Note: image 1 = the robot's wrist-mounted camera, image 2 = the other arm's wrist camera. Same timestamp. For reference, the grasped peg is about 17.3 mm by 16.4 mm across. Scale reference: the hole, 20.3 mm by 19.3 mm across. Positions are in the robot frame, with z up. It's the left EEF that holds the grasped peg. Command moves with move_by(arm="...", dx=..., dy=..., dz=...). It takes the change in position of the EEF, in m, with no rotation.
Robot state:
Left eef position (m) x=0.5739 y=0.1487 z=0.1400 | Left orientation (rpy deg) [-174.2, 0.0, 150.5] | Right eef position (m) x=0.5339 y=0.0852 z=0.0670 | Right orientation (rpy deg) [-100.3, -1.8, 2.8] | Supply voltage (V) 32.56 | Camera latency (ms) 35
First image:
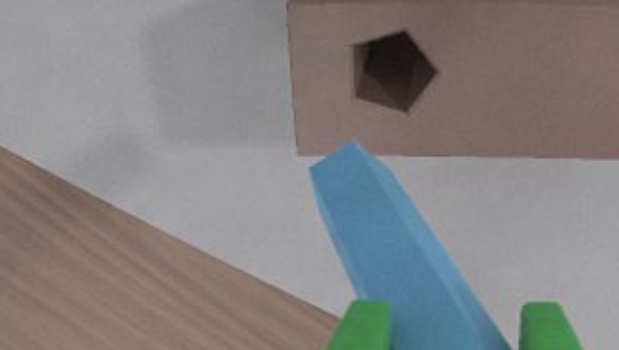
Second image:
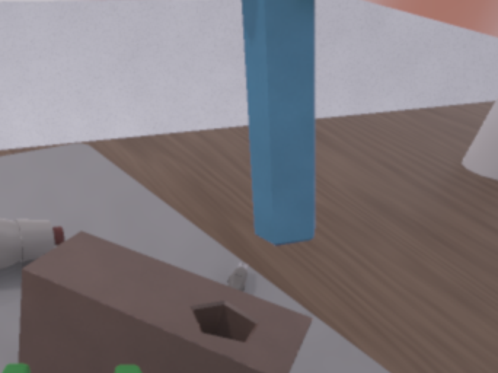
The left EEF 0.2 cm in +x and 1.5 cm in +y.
move_by(arm="left", dx=0.0020, dy=0.0150, dz=0.0000)
